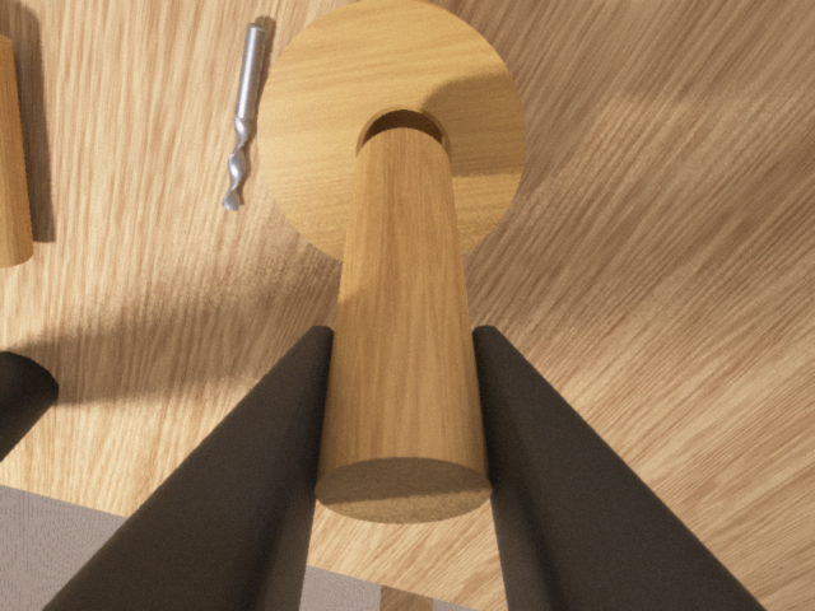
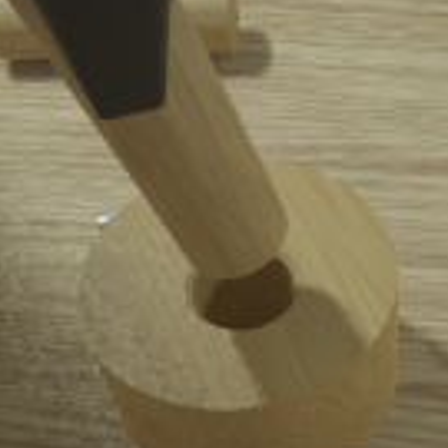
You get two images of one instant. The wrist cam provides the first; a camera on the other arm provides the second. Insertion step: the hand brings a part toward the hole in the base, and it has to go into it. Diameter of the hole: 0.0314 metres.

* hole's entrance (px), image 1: (403,156)
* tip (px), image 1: (402,173)
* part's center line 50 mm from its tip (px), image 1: (402,281)
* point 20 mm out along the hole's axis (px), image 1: (401,173)
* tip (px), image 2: (235,232)
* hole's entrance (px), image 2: (242,285)
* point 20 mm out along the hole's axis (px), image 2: (233,239)
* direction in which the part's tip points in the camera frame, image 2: [0.28, 0.41, 0.87]
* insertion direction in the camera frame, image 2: [0.06, 0.52, 0.85]
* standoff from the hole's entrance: 23.0 mm
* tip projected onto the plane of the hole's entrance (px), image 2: (245,285)
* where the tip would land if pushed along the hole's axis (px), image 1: (405,153)

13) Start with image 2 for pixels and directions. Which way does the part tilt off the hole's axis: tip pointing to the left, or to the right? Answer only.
right

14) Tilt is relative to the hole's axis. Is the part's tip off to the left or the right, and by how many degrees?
The right, 13°

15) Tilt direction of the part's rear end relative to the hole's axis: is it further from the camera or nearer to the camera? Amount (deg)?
nearer, 4°

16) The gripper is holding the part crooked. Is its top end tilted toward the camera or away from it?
toward

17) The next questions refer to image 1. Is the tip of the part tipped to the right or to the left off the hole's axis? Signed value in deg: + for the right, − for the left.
-4
